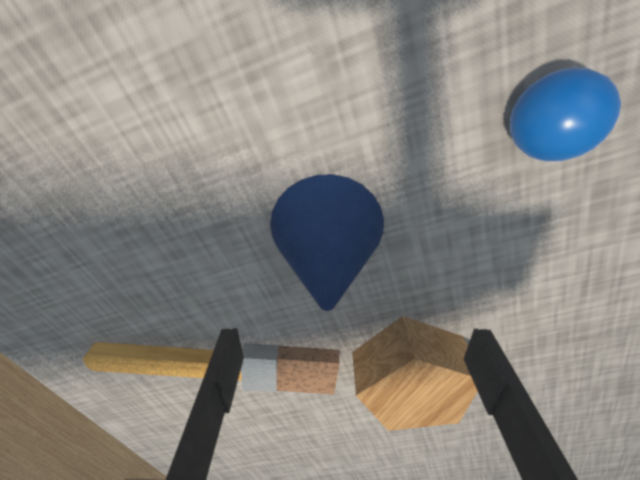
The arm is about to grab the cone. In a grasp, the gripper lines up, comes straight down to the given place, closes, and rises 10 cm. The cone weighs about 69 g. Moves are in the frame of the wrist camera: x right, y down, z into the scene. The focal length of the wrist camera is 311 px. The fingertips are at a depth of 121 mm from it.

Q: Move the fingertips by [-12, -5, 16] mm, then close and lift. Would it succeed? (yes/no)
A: no
